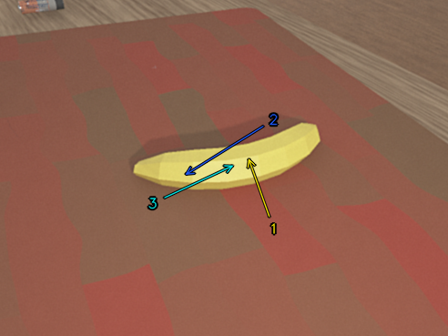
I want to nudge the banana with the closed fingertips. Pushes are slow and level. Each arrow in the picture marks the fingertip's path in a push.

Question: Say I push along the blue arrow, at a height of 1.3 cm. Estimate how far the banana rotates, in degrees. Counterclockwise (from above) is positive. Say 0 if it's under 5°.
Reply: 17
